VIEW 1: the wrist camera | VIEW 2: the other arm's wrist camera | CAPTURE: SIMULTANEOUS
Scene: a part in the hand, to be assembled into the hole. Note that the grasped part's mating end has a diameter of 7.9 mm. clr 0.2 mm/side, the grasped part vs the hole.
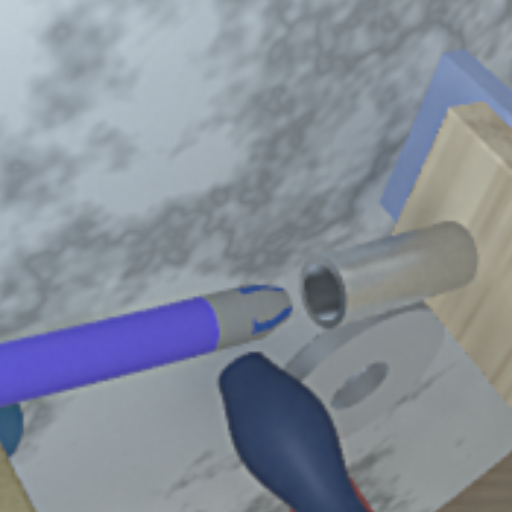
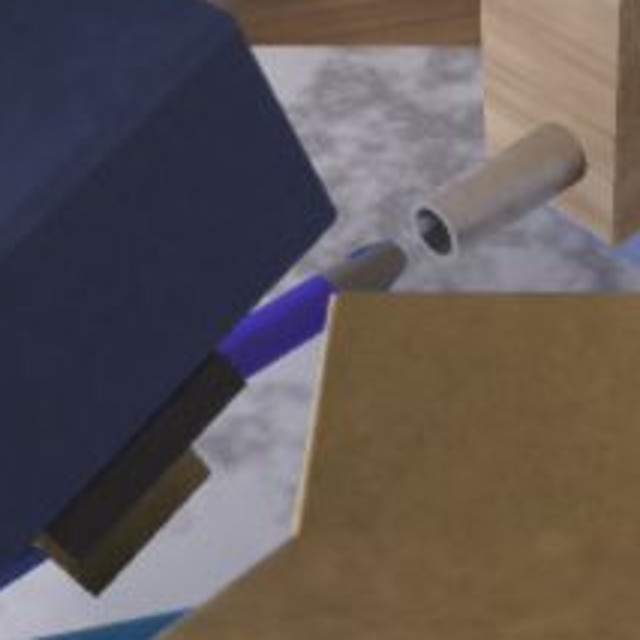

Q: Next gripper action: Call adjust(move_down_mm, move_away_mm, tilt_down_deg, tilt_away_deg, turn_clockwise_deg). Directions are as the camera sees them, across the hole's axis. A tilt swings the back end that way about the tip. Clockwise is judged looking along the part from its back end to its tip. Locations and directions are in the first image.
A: adjust(-0.1, 0.0, 0, 0, 0)
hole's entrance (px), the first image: (322,292)
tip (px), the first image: (281,304)
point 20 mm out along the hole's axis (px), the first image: (210,322)
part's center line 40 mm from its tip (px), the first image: (26,368)
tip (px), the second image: (396,255)
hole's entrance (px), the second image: (434,232)
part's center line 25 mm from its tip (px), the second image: (267,335)
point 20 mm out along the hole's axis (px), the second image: (334,293)
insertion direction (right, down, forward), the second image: [0.71, -0.50, 0.49]
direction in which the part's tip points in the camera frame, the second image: [0.71, -0.50, 0.49]
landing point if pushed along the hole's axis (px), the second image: (434,231)
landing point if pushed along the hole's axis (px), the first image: (322,292)
